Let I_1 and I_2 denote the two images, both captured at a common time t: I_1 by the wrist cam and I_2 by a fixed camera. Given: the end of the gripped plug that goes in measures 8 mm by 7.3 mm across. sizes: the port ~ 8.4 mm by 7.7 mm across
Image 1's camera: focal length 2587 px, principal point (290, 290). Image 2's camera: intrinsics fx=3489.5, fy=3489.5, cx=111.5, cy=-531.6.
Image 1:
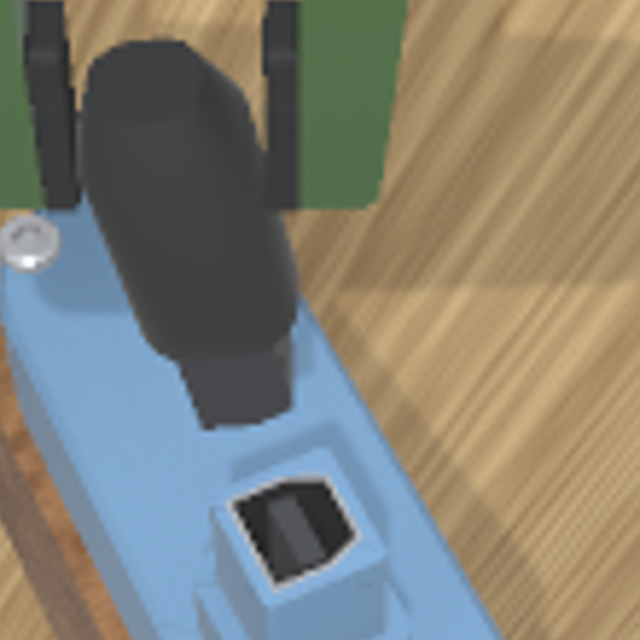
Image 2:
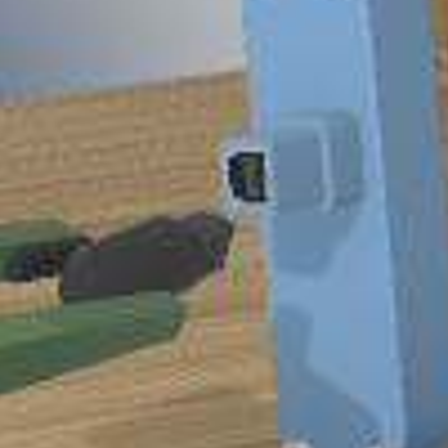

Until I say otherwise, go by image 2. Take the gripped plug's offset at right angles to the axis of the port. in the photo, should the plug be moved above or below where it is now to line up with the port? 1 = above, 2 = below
1
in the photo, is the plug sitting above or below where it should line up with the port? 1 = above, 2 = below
2
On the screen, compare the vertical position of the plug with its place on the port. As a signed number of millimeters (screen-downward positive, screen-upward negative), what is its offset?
+7.5 mm
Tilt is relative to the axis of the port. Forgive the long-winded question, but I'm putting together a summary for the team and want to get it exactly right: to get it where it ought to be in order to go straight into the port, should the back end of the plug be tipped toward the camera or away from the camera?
Away
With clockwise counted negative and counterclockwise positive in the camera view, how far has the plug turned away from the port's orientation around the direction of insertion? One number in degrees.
-25°
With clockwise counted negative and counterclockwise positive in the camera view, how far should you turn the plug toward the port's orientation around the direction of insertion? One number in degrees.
+25°
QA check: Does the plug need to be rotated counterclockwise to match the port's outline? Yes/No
Yes
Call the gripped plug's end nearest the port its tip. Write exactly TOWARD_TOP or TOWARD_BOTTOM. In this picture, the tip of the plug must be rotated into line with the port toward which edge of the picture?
TOWARD_BOTTOM
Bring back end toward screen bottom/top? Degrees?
Toward screen top, 4°
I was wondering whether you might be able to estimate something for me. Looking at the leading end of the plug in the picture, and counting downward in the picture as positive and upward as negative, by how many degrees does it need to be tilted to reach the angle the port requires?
+4°
